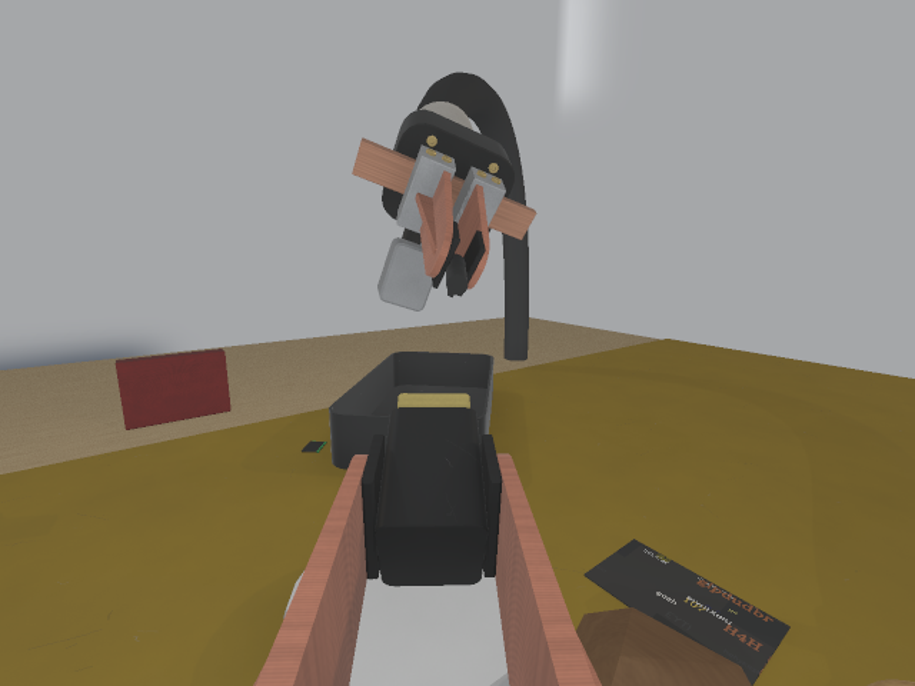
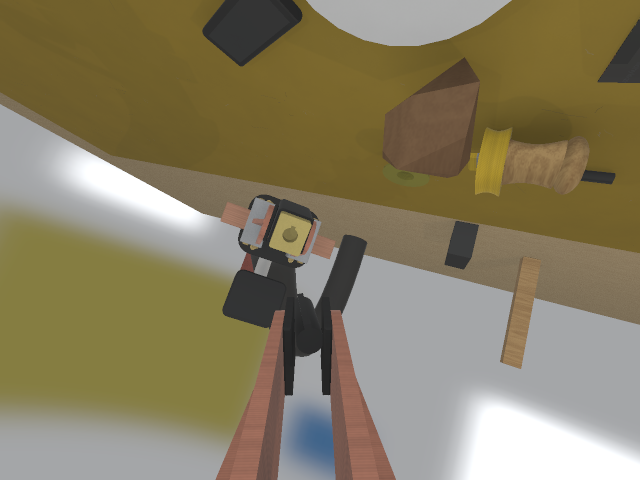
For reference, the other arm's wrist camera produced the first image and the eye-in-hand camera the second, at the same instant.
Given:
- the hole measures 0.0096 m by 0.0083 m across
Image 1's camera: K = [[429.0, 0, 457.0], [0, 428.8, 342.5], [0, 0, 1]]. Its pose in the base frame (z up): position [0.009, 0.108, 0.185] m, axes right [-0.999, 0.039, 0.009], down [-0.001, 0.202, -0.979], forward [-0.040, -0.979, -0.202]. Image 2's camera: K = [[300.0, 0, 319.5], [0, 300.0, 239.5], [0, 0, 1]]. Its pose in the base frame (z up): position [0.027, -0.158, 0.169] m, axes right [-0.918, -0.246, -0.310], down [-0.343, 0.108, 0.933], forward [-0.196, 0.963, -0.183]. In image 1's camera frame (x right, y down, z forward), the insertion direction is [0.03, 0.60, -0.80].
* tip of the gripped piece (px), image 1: (457, 285)
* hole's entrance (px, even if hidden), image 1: (434, 421)
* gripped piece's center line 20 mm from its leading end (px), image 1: (455, 266)
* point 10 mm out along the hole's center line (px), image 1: (434, 395)
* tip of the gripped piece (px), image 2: (302, 306)
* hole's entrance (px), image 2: (290, 235)
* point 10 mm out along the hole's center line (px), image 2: (290, 241)
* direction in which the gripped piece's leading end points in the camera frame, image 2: [-0.15, -0.17, 0.97]
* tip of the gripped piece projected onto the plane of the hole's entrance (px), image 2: (298, 251)
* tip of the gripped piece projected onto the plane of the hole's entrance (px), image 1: (464, 402)
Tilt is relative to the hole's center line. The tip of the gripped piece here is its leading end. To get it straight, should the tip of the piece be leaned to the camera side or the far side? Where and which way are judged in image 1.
Lean it 8° to the far side.
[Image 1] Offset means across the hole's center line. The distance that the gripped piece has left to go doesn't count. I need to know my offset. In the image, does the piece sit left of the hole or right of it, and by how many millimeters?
Right of it, 7.9 mm
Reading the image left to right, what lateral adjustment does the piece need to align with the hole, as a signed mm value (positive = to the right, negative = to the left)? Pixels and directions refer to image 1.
-7.9 mm
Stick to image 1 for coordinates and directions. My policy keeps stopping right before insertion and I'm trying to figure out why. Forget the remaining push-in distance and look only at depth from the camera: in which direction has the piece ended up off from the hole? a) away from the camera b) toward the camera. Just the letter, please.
b
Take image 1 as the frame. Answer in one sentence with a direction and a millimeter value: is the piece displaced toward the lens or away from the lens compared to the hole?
It is displaced 6.9 mm toward the lens.
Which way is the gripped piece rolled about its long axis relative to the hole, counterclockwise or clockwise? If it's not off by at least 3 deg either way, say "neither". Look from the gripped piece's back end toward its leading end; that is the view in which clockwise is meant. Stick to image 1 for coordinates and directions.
counterclockwise
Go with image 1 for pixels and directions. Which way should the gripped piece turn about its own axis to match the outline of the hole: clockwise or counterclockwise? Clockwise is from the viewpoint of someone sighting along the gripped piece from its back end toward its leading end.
clockwise
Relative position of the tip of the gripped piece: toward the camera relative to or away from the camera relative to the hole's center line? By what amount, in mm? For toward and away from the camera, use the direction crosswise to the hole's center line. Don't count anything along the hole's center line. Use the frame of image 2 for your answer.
away, 9.6 mm
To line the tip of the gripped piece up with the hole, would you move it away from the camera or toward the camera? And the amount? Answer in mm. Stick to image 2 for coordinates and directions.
toward, 9.6 mm
